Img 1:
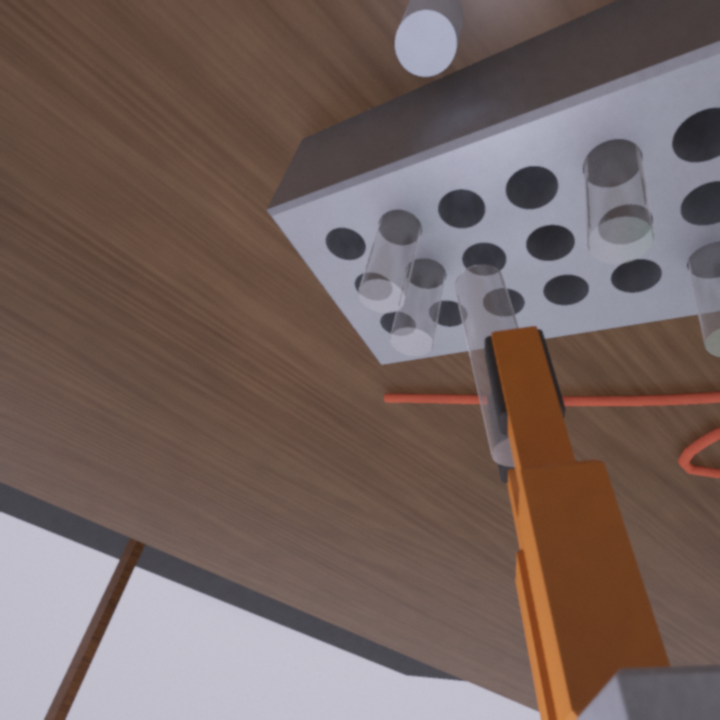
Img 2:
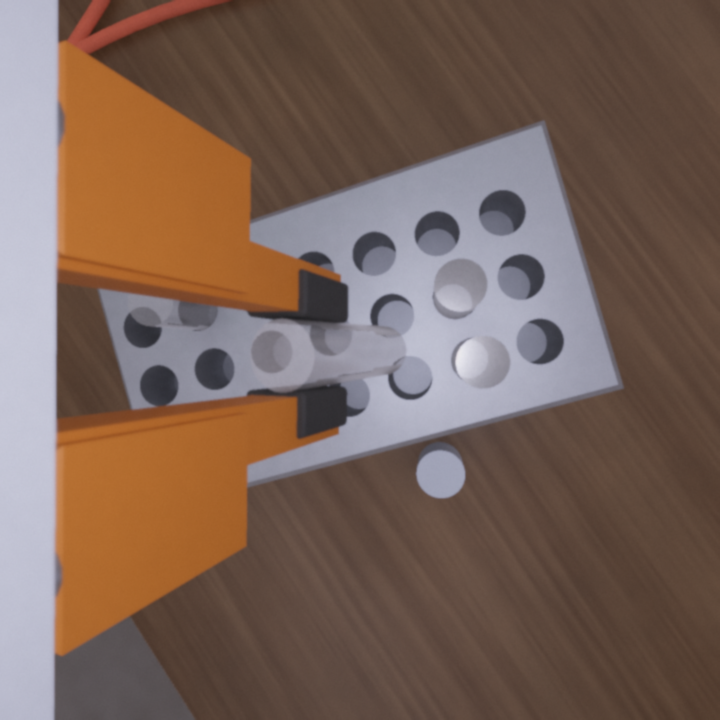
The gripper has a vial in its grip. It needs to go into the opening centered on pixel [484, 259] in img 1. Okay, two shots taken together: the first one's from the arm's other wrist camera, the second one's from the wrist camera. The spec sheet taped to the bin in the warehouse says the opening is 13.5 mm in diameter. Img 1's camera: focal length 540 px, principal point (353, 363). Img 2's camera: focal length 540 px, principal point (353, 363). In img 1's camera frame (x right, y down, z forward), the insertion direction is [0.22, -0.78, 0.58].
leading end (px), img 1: (478, 281)
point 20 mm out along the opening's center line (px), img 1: (478, 306)
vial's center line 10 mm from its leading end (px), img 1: (485, 306)
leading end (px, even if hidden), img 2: (384, 350)
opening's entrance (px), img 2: (392, 315)
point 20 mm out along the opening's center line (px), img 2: (386, 311)
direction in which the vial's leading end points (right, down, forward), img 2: [0.39, -0.04, 0.92]
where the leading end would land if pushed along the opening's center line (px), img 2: (390, 350)
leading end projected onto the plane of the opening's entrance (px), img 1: (484, 232)

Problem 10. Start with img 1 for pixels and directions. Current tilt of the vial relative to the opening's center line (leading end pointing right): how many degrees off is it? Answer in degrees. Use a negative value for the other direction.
-14

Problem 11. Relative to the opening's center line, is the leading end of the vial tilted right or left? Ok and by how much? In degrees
14° left

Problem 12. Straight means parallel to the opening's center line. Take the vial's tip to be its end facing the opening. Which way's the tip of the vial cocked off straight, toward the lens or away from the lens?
Away

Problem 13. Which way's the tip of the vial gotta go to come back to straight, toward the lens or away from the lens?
Toward

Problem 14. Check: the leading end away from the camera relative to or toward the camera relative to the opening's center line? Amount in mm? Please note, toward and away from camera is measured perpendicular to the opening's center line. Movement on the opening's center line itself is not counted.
10.6 mm toward

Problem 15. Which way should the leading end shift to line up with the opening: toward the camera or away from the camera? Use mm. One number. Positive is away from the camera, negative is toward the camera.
10.6
